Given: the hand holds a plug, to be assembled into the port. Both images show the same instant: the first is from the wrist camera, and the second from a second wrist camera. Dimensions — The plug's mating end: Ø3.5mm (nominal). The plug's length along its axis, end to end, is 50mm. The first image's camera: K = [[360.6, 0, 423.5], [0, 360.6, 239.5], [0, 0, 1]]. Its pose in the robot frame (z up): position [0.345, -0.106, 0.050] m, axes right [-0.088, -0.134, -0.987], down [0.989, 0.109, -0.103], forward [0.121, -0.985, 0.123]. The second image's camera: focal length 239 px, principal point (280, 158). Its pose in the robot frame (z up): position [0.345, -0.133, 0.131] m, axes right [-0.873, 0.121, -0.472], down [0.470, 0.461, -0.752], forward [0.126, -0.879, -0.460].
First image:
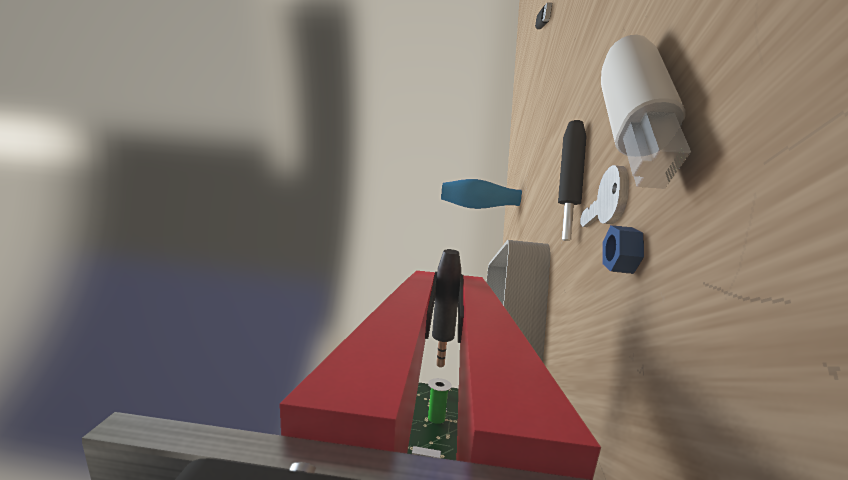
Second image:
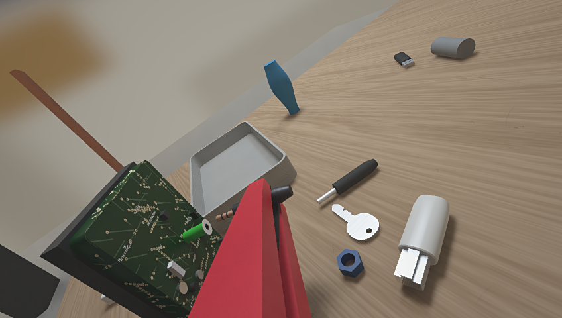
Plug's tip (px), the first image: (440, 365)
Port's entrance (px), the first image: (439, 384)
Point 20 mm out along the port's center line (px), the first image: (444, 337)
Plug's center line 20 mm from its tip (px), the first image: (444, 322)
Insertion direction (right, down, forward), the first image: [-0.09, 0.99, 0.12]
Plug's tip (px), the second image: (217, 219)
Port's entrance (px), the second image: (207, 226)
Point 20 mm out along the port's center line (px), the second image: (235, 212)
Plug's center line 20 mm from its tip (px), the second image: (245, 208)
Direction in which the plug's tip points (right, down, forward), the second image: [-0.88, 0.39, 0.26]
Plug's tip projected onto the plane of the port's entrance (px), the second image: (206, 224)
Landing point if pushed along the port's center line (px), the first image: (438, 382)

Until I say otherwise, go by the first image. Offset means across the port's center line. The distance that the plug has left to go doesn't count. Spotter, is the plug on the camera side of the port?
No

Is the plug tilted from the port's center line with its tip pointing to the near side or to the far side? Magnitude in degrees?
9 deg to the far side

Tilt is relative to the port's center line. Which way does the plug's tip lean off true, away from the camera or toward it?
Away
